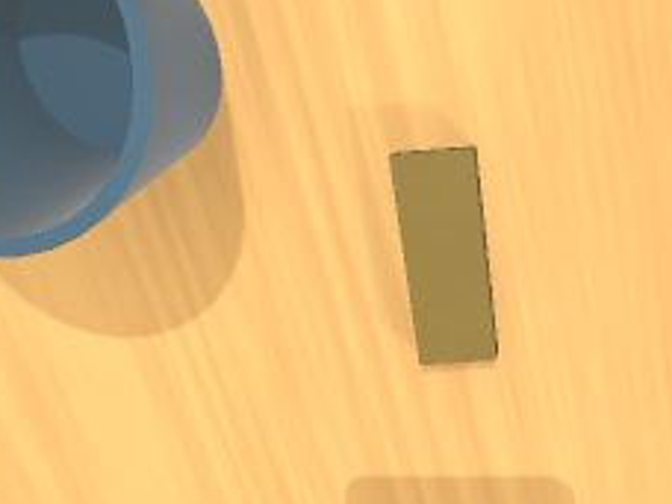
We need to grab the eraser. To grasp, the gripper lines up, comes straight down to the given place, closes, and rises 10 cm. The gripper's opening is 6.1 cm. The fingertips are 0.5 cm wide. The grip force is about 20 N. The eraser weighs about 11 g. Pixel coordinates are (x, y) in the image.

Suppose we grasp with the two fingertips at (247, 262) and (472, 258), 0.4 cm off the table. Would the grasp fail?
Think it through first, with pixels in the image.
Way in: a finger hits the eraser at (485, 255).
Answer: Yes.
